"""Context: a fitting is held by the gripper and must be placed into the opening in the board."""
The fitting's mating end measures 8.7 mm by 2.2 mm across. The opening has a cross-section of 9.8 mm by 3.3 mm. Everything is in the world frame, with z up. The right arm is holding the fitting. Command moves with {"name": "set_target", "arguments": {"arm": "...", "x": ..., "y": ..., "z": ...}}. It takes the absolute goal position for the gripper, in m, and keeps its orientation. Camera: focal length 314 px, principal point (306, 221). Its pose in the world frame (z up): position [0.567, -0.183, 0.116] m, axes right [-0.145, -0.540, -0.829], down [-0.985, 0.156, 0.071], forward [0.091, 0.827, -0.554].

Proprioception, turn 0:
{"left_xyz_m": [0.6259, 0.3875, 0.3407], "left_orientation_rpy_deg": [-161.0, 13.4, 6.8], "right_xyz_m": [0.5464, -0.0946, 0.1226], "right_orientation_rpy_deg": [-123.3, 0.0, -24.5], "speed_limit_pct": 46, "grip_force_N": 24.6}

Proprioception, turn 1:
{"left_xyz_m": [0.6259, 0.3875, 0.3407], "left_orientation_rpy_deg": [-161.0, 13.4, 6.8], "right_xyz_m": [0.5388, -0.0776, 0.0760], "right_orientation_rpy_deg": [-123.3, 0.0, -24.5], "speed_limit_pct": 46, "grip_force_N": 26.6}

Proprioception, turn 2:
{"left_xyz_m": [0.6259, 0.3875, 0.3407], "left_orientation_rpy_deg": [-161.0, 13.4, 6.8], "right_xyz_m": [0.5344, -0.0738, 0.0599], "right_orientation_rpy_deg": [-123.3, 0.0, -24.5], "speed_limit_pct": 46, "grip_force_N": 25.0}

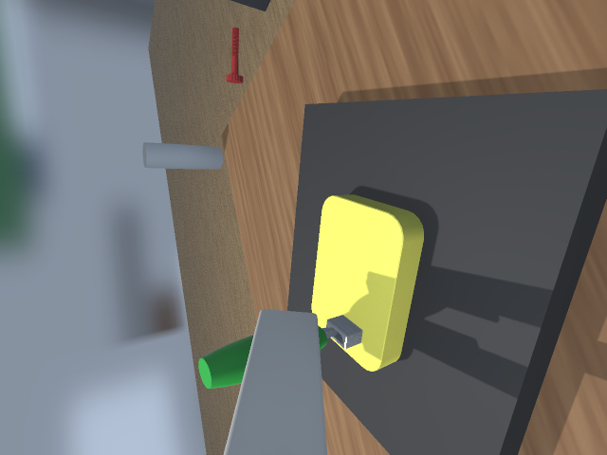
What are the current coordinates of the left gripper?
[0.6259, 0.3875, 0.3407]
